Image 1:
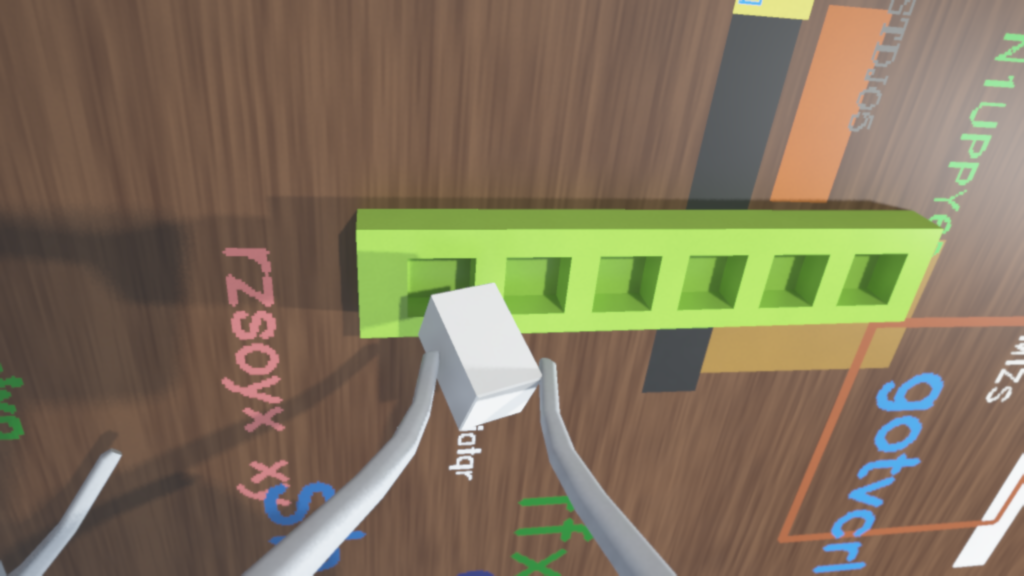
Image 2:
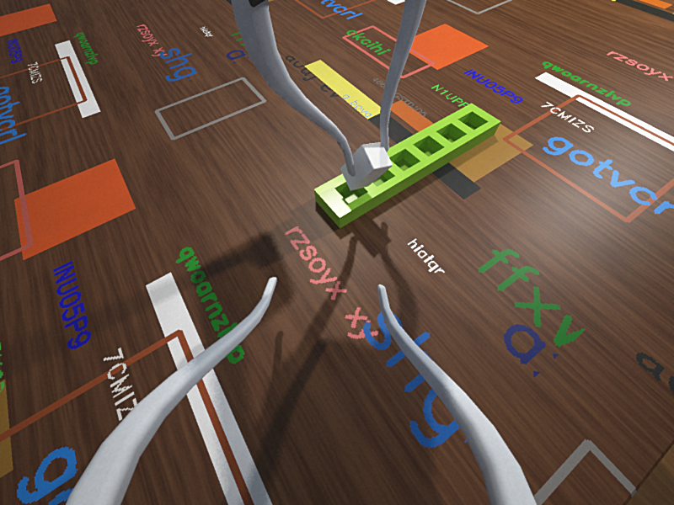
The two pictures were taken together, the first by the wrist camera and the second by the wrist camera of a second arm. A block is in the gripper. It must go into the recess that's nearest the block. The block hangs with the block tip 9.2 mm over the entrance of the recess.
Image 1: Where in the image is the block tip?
(455, 307)
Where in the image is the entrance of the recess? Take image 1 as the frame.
(441, 288)
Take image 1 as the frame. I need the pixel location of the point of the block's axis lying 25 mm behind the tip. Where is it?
(500, 404)
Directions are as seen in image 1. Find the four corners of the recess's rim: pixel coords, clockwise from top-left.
(407, 258), (476, 257), (473, 315), (407, 317)
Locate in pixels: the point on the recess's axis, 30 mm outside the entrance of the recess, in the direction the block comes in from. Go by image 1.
(453, 364)
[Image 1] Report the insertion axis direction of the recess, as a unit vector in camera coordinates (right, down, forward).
[-0.17, -0.50, 0.85]
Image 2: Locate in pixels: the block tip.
(354, 177)
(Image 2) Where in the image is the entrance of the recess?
(351, 190)
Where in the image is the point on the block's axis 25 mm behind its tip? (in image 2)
(377, 155)
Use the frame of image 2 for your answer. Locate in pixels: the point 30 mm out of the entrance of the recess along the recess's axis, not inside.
(351, 153)
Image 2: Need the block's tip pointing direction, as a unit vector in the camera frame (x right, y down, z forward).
[-0.47, 0.29, 0.83]
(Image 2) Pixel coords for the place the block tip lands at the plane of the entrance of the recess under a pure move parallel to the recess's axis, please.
(353, 188)
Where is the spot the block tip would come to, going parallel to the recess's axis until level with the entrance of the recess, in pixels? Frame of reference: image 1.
(451, 287)
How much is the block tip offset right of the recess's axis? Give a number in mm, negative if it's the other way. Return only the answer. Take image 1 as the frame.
2.3
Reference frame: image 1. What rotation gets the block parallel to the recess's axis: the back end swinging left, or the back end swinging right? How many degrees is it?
left, 13 degrees
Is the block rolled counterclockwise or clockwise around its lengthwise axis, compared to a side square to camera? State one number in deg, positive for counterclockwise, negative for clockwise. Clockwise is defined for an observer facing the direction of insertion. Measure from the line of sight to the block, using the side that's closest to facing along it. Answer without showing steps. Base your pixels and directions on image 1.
-26
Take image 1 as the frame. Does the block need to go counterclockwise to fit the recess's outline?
Yes
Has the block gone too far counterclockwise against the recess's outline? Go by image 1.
No
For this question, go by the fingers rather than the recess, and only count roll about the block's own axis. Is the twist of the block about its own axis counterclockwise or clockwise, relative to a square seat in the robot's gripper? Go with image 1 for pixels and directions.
clockwise
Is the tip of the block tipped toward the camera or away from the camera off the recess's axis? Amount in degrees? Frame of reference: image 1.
toward, 29 degrees
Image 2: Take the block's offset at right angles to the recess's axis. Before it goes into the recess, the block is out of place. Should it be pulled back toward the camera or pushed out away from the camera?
Pulled back
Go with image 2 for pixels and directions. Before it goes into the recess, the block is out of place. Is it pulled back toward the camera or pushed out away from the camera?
Pushed out
